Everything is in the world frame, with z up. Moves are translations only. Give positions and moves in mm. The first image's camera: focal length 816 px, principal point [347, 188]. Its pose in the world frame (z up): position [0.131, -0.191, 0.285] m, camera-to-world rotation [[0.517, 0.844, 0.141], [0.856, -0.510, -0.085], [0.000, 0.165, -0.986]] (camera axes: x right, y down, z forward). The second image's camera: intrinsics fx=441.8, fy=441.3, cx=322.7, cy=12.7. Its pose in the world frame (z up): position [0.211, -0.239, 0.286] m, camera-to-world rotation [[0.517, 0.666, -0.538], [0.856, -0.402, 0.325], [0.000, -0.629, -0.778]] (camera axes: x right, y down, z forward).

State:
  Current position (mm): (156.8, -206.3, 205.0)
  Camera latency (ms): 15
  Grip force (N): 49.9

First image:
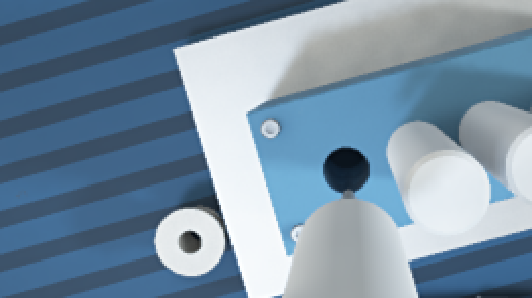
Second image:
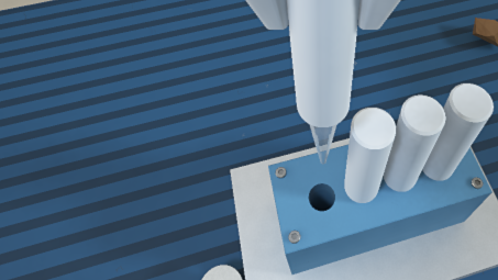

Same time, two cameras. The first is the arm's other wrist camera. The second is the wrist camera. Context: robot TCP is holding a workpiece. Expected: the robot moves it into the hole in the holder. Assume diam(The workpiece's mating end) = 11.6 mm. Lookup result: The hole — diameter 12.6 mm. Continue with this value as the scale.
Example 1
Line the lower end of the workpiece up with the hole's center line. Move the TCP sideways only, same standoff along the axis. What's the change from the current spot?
(0.5, -1.0, 0.0)
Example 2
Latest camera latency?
15 ms
